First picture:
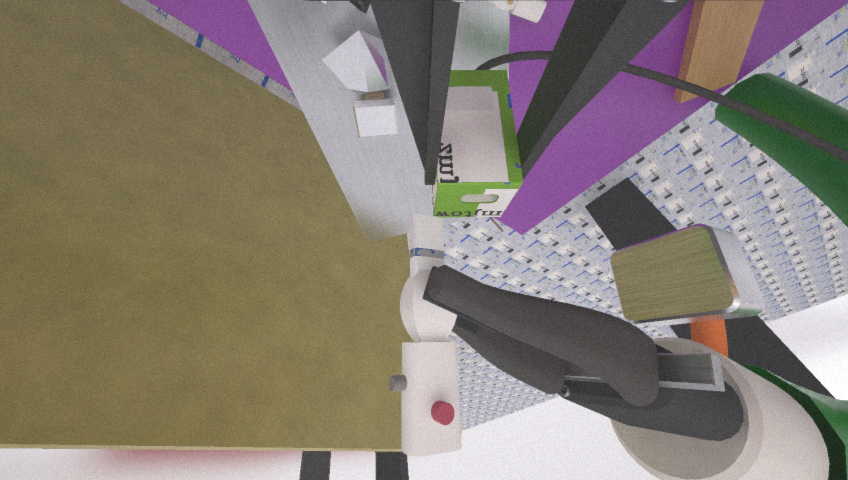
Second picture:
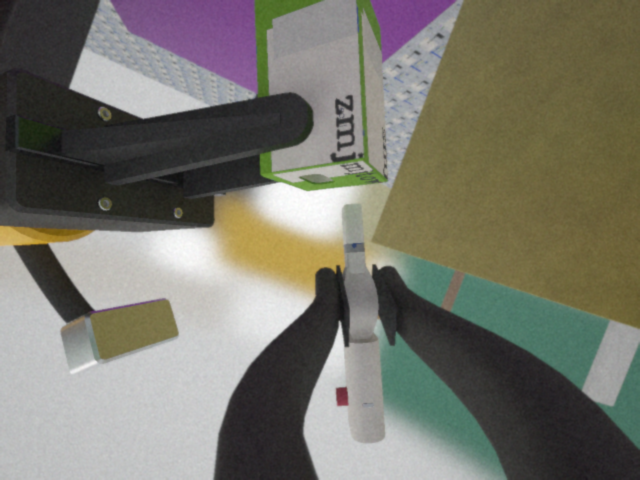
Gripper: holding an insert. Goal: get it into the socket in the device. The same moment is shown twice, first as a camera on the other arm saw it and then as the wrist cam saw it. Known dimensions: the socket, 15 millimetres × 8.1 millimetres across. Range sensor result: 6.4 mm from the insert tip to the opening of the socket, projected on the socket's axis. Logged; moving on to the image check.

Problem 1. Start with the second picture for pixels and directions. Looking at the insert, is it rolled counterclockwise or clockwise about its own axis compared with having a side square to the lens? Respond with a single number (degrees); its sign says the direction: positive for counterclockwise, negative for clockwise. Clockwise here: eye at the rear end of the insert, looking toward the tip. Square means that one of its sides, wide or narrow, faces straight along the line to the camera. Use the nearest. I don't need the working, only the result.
-7
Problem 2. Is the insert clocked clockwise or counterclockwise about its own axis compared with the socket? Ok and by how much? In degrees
24 degrees clockwise
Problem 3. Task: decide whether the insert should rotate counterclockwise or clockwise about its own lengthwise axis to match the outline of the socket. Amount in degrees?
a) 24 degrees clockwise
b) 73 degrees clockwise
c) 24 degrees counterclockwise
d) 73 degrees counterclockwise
c
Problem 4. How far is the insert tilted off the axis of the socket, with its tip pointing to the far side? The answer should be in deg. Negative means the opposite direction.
0
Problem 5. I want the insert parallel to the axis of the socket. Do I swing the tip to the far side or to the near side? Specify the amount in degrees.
0 degrees
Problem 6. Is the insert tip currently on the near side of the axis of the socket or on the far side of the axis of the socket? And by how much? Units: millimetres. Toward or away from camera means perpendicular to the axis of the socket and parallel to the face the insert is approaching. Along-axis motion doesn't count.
18.8 mm to the far side
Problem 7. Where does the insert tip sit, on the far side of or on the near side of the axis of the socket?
far side
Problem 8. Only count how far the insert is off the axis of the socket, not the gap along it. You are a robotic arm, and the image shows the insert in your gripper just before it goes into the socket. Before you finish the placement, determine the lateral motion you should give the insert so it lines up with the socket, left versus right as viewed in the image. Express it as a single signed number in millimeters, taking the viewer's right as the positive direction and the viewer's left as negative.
-11.0 mm
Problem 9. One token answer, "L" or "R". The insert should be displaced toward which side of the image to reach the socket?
L
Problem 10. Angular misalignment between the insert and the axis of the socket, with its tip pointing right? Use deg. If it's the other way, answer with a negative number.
-1
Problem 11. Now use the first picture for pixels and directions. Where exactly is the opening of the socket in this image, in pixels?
[479, 199]
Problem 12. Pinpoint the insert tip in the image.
[426, 218]
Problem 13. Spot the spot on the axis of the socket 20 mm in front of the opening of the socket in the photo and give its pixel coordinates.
[483, 246]
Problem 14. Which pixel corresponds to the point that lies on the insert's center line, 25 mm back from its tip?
[427, 279]
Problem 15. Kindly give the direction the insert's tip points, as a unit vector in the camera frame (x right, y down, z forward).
[-0.01, -0.95, 0.32]
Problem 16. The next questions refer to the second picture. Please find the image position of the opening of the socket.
[317, 179]
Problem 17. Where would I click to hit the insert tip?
[351, 206]
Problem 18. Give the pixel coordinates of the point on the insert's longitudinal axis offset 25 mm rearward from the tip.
[355, 273]
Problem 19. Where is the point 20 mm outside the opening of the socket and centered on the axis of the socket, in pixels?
[320, 242]
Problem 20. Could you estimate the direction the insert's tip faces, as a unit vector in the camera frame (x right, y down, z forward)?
[-0.06, -1.00, 0.05]
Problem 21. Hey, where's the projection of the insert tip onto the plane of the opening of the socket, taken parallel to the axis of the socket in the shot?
[350, 189]
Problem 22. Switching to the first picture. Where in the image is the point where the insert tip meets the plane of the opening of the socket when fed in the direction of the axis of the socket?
[425, 203]
